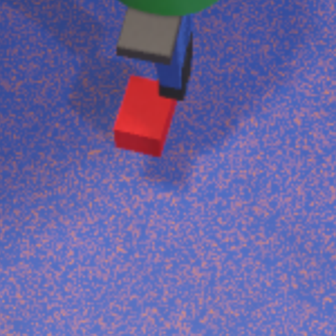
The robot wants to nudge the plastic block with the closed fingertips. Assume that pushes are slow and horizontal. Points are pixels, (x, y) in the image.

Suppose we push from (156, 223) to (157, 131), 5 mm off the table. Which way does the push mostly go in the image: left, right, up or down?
up

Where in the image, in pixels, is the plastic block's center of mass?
(145, 116)

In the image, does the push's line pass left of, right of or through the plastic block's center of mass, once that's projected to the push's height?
Right of it

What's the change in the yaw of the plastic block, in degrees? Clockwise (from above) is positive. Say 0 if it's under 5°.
-24
